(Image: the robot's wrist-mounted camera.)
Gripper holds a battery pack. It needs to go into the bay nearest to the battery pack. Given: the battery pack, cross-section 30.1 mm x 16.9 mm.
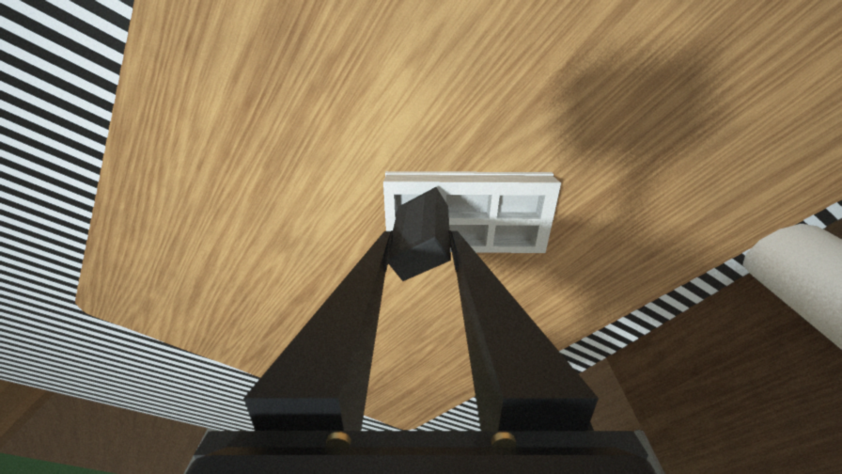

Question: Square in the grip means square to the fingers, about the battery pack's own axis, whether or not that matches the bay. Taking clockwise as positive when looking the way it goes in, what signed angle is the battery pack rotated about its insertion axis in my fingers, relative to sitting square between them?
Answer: -31°
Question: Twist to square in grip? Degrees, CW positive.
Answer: +31°
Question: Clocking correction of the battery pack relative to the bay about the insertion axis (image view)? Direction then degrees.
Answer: CW 31 deg
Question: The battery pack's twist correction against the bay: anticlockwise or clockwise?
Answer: The twist correction is clockwise.
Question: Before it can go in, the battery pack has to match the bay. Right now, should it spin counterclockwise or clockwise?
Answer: clockwise
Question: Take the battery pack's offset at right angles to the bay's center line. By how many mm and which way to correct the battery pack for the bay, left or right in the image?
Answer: 4.6 mm left
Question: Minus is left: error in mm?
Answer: 4.6 mm
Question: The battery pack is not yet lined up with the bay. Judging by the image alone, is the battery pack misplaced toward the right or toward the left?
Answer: Toward the right
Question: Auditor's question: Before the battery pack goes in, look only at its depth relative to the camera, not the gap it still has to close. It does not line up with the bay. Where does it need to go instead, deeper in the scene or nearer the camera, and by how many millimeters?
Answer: Deeper in the scene, 1.7 mm
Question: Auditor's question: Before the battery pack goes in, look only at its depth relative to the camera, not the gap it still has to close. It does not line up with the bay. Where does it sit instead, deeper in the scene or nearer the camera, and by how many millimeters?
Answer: Nearer the camera, 1.7 mm
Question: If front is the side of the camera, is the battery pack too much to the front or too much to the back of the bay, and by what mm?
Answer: Too much to the front, 1.7 mm.
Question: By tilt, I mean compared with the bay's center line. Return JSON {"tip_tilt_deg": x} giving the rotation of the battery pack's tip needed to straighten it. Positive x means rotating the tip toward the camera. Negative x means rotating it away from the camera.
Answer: {"tip_tilt_deg": -5}
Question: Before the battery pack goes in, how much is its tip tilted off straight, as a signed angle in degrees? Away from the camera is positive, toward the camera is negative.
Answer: -5°
